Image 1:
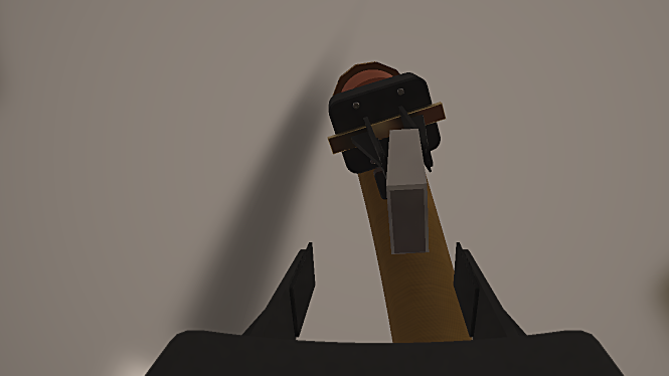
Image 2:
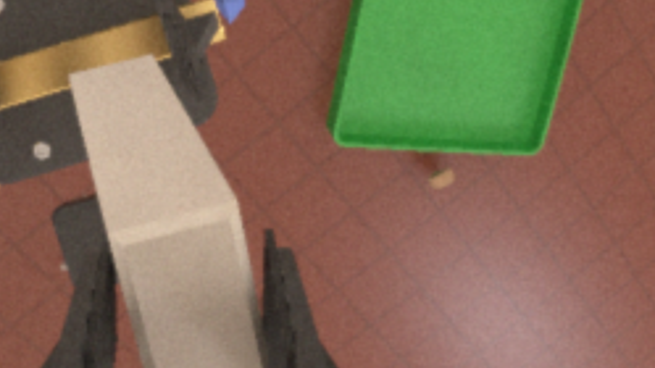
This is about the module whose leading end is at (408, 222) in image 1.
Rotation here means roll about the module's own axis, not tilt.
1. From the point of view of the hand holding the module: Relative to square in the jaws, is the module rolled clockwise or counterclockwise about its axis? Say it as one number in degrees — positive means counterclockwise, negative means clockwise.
12

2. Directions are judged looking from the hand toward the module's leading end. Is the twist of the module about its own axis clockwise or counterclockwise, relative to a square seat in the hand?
counterclockwise

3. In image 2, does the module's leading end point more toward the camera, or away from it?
away
